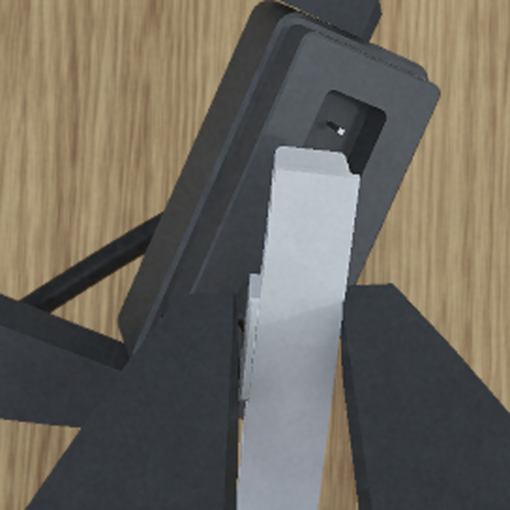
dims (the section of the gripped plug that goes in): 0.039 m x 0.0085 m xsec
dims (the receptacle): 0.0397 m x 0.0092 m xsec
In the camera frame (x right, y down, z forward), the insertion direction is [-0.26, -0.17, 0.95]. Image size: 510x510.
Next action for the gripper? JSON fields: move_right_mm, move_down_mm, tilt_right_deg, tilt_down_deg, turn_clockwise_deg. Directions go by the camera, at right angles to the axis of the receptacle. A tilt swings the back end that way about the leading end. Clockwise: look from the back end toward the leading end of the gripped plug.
{"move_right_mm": 4.2, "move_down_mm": -4.3, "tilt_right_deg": 14, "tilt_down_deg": 2, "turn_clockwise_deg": 18}

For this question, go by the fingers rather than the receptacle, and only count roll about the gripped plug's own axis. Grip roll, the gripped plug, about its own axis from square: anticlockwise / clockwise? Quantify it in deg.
Clockwise, 9°

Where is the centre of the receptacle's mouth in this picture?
[298, 237]

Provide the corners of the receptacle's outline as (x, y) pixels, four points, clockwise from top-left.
[328, 87], [389, 112], [268, 383], [206, 363]

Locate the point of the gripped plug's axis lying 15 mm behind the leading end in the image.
[294, 348]

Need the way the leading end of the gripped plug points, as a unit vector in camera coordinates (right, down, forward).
[-0.02, -0.14, 0.99]

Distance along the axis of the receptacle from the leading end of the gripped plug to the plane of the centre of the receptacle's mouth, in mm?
12.7 mm

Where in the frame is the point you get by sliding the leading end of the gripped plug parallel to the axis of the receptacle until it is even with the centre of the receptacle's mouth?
[267, 271]

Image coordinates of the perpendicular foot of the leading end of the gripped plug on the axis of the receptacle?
[325, 268]
